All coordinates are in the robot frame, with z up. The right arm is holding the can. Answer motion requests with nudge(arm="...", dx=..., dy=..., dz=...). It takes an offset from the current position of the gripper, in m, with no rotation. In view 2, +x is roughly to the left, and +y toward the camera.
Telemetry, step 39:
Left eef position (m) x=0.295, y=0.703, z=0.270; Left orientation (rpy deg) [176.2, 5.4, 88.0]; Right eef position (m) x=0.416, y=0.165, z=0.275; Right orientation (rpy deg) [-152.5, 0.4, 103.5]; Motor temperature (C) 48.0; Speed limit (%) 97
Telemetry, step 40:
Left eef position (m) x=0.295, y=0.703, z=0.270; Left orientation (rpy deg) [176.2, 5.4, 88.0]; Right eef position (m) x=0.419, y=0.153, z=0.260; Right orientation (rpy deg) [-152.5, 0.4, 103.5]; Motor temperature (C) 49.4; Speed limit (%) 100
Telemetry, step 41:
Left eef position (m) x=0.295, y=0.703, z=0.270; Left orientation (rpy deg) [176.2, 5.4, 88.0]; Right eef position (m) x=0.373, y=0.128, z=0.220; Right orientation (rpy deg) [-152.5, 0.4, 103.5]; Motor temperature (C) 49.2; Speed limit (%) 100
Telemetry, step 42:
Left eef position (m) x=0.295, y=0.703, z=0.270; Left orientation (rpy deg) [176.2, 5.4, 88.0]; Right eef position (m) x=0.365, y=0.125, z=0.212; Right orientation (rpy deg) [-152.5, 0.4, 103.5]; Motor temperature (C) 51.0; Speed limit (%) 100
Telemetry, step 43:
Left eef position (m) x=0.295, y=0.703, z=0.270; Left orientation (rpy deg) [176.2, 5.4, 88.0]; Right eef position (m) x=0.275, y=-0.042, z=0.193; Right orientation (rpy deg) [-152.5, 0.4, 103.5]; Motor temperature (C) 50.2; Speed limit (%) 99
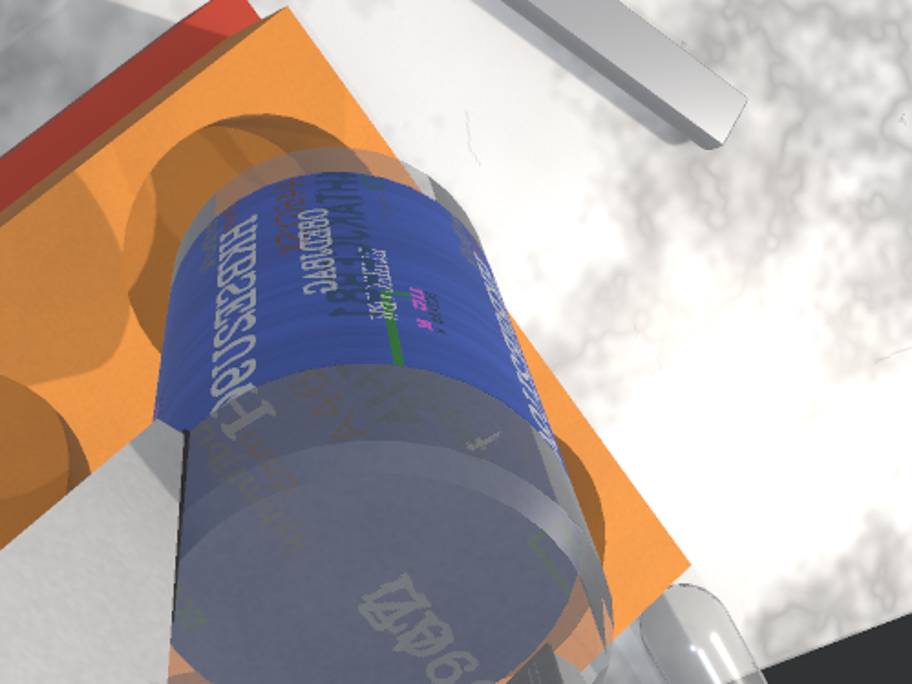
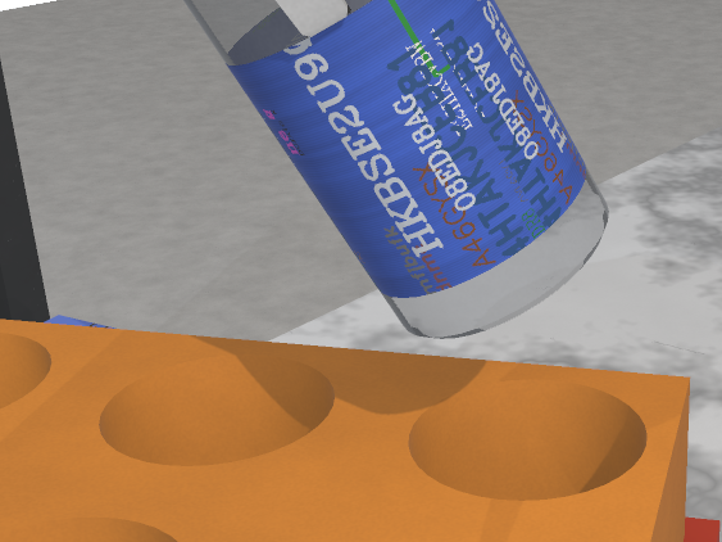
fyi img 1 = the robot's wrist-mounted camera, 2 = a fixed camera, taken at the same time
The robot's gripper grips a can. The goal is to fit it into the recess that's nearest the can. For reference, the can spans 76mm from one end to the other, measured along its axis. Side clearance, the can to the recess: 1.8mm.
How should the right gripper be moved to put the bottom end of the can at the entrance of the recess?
nudge(arm="right", dx=-0.003, dy=-0.002, dz=-0.038)
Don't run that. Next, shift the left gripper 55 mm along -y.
nudge(arm="left", dx=0.000, dy=-0.055, dz=0.000)
